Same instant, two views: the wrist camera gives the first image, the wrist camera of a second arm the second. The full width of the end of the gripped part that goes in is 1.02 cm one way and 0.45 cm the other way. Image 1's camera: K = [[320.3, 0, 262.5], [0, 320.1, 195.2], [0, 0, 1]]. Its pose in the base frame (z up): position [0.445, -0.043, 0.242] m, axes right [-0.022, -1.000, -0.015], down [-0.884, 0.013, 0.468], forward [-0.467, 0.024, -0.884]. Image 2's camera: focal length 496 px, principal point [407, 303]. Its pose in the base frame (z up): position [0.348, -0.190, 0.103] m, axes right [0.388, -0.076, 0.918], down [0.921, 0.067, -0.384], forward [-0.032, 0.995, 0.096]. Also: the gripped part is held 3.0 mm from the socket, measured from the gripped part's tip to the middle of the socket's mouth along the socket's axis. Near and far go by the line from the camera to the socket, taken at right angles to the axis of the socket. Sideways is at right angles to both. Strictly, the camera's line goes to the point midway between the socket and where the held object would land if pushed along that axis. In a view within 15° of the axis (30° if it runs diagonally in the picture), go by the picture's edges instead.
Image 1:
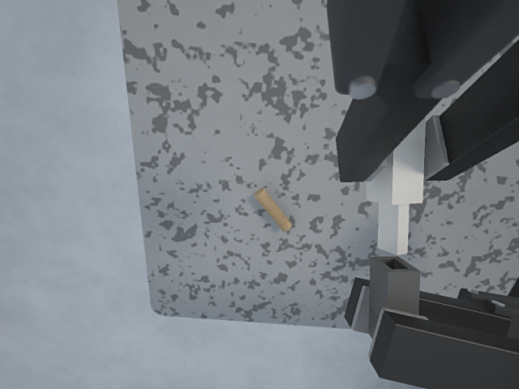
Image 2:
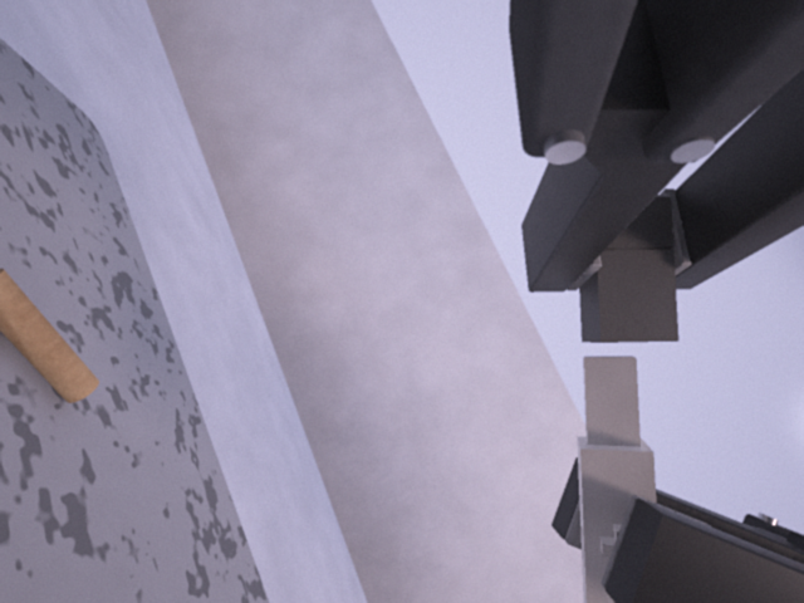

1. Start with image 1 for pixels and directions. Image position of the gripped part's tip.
[392, 250]
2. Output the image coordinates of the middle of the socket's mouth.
[393, 263]
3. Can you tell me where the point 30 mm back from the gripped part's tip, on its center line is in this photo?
[394, 168]
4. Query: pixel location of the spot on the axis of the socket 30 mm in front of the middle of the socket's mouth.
[395, 177]
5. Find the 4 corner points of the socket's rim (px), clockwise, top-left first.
[379, 258], [394, 258], [409, 268], [392, 269]
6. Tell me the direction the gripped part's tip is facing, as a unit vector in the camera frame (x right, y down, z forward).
[0.01, 0.99, 0.10]
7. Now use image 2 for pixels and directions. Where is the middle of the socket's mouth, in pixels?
[628, 341]
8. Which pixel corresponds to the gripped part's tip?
[608, 356]
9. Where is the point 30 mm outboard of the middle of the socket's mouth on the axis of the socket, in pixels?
[634, 483]
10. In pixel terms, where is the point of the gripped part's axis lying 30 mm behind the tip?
[615, 501]
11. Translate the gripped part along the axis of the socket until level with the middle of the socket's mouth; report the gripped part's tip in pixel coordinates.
[608, 342]
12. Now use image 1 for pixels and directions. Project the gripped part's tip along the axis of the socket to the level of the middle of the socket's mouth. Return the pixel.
[391, 258]
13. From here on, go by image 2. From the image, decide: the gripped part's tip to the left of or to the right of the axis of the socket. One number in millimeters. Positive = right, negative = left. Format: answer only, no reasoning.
-4
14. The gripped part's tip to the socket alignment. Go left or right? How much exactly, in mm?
Right, 4 mm
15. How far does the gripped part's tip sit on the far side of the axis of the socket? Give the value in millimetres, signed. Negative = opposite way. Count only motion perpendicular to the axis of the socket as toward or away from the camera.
-4
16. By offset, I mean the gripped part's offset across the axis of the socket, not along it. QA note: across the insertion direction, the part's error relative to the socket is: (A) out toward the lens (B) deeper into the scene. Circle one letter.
A
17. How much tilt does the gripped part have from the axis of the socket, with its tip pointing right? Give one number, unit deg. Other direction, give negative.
0
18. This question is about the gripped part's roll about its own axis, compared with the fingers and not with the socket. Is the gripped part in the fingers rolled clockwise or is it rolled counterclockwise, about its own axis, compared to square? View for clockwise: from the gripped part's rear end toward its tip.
Counterclockwise
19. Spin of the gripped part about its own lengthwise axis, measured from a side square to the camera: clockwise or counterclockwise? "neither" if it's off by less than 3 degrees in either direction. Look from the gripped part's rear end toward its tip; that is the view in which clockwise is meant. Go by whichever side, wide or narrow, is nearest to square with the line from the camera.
Clockwise
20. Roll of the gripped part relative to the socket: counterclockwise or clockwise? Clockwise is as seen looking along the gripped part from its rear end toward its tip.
Counterclockwise
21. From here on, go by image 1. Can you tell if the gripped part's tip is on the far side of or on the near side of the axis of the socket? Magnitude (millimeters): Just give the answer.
Far side, 5 mm
